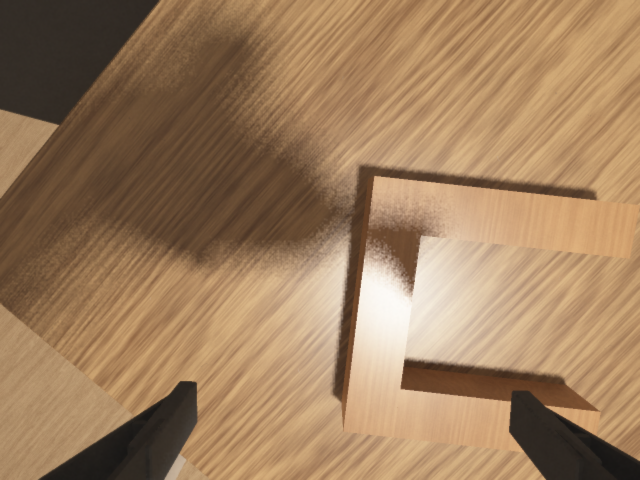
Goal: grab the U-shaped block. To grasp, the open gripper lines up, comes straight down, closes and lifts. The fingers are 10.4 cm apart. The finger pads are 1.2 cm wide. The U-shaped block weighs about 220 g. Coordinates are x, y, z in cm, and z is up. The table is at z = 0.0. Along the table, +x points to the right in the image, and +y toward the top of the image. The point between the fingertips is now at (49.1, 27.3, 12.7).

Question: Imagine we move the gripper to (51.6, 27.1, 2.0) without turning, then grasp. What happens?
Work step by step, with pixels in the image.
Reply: Open fingertips: (296, 317) and (474, 322)
Their height above the table: 2.0 cm
Way in: clear.
The fingers overlap it by 1.4 cm from their tips.
Width at the pads: 2.9 cm
Once gripped, the pads press on it about 5° from head-on.
Weight: about 220 g
Center of mass: (453, 311), 4.5 cm horizontally from the middle of where it's gripped
The pads can hold that.
Answer: It's held firmly, and lifts cleanly.

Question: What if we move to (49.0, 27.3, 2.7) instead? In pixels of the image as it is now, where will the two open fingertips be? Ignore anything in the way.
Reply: (250, 317) and (432, 321)

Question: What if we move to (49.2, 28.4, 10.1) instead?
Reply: (219, 343) and (484, 350)

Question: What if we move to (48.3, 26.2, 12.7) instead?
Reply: (174, 434) and (483, 443)

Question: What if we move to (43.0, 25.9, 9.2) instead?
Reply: (82, 393) and (327, 400)
